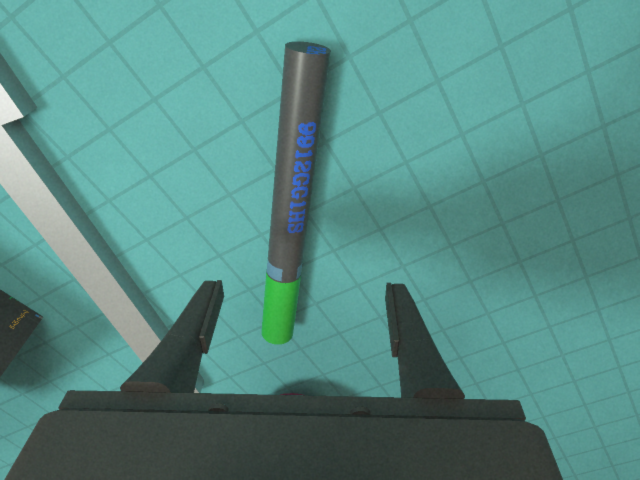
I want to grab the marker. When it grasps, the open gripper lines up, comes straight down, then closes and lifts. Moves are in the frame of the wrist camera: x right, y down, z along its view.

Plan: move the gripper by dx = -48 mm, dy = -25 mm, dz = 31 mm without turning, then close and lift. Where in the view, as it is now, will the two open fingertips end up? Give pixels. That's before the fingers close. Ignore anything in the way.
(123, 219) and (260, 221)

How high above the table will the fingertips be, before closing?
16 mm

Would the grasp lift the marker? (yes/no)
no
